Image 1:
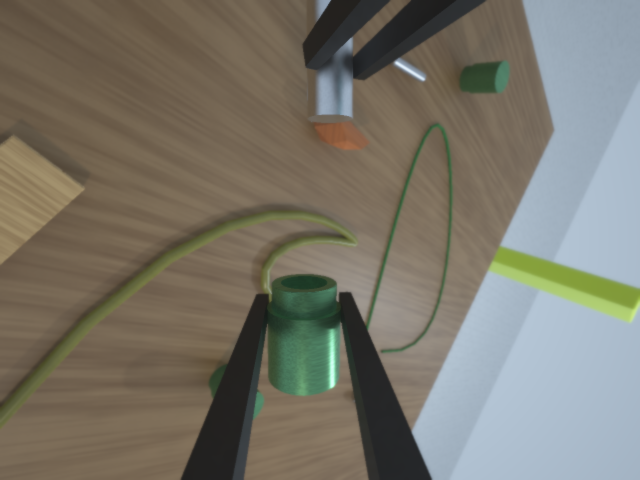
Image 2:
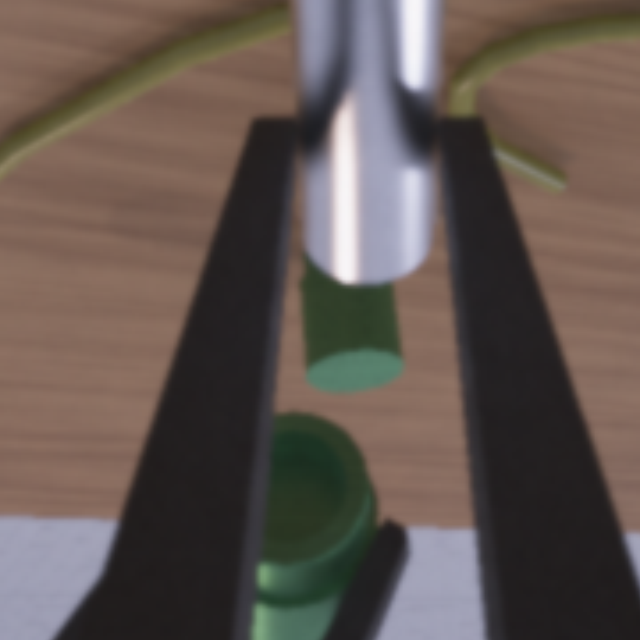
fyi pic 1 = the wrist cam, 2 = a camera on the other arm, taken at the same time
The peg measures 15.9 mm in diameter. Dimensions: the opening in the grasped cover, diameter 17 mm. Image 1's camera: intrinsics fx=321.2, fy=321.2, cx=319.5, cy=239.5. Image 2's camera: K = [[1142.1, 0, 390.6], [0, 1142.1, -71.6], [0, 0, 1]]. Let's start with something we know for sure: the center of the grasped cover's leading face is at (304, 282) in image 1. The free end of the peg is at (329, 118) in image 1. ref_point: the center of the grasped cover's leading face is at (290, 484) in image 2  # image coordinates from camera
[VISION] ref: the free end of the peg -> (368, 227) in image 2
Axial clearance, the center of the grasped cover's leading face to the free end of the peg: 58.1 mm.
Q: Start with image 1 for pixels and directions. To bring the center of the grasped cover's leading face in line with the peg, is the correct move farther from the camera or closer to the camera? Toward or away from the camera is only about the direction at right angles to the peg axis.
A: Farther

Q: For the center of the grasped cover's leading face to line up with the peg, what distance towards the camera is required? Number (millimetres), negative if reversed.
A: -7.1
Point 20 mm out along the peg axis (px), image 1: (329, 176)
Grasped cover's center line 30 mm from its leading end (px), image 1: (304, 358)
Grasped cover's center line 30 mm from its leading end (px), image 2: (293, 579)
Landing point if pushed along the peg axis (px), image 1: (302, 114)

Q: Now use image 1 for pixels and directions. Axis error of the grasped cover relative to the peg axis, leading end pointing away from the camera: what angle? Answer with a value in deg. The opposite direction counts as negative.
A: 1
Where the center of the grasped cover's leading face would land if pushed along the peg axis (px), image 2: (269, 232)

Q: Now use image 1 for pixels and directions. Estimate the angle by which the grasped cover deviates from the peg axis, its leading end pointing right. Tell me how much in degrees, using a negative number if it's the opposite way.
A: 1
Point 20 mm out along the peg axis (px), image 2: (368, 326)

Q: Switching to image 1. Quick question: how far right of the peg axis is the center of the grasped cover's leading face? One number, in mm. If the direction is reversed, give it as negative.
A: -9.4

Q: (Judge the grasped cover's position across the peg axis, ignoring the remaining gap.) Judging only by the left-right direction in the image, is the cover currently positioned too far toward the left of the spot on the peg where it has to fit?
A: Yes
